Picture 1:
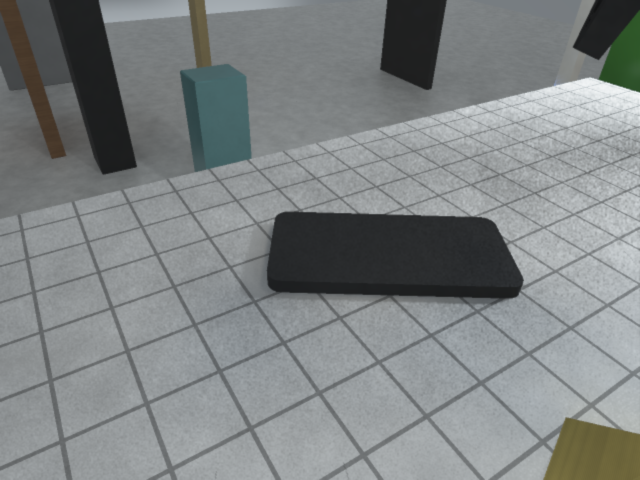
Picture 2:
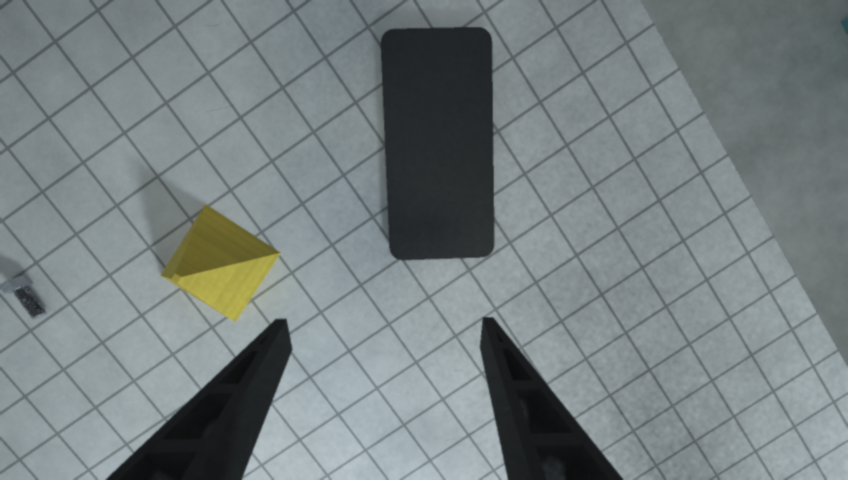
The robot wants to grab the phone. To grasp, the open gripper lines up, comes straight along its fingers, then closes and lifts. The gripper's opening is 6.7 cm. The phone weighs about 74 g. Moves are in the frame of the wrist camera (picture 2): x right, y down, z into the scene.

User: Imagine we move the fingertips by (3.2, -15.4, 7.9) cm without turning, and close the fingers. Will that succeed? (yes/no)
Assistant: no

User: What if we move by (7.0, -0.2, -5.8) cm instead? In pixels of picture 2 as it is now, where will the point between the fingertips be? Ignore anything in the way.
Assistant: (726, 406)

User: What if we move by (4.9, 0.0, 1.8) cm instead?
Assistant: (512, 321)

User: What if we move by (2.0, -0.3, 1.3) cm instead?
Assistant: (441, 318)

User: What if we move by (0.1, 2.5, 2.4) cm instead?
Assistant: (394, 379)

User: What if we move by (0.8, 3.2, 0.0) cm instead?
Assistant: (407, 425)

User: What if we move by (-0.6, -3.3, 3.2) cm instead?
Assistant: (380, 238)

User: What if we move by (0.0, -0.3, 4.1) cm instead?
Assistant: (395, 303)

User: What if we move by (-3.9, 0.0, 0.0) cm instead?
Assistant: (274, 333)
